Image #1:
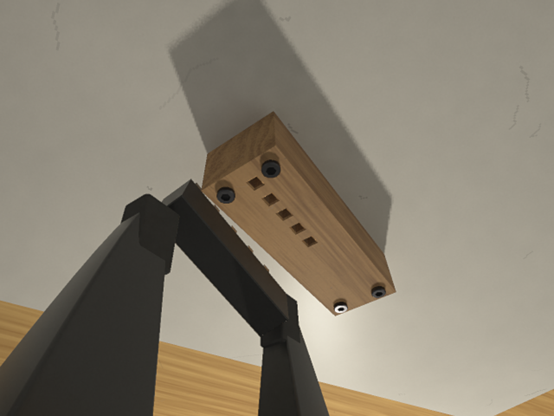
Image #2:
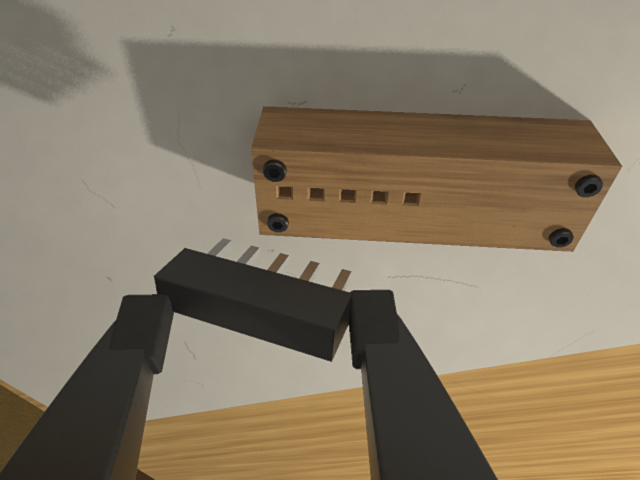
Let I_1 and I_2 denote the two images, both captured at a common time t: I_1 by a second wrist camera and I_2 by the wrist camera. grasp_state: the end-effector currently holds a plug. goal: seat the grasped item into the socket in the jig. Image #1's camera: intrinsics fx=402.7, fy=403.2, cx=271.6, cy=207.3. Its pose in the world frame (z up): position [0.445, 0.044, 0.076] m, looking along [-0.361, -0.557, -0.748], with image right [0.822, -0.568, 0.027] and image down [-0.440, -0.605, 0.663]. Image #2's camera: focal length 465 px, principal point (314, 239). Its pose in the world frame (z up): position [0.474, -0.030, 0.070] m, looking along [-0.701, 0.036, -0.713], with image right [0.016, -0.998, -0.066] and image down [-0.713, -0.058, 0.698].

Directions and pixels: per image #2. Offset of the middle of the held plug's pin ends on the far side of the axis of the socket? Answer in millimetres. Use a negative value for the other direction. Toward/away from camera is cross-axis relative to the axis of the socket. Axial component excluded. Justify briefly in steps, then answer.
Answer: Image #2: leading end at (284, 257), socket at (347, 196)
Image #1: leading end at (231, 230), socket at (284, 214)
Let g be the gap along the axis, d the offset away from image #2's camera, and s the offset to the right in image #2
s ≈ -14.2 mm
In image #2 it looks 15.5 mm out along the axis: 0.63 g + 0.77 d + 0.07 s = 15.5
In image #1 it looks -15.8 mm across the axis (right is positive): -0.89 d + 0.46 s = -15.8
Solving: g = 13.5 mm, d = 10.4 mm
Final answer: 10.4

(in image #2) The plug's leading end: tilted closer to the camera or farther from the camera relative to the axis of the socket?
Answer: Farther

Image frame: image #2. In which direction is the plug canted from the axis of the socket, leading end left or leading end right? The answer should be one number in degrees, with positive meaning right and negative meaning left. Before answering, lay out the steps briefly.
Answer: Leading end at (284, 257)
20 mm back along its center line: (247, 307)
If it were straight, that would be at (274, 324)
The difference has a component of 27.8 px left
At about 4.65 px/mm, that's 27.8 / 4.65 = 6.0 mm
Its back end leans asin(6.0 / 20) = 17° that way, so its leading end points right
Final answer: 17
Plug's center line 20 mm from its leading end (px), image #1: (225, 264)
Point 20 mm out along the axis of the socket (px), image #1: (287, 261)
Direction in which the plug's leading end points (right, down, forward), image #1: [-0.02, -0.36, 0.93]
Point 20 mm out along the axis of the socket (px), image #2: (346, 252)
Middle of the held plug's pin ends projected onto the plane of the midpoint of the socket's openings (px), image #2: (290, 221)
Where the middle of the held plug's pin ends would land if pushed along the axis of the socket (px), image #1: (233, 200)

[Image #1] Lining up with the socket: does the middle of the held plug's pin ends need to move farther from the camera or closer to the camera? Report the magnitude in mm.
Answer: Farther, 6.3 mm

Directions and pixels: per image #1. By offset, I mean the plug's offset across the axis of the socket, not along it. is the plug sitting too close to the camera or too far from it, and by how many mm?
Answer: too close to the camera, 6.3 mm
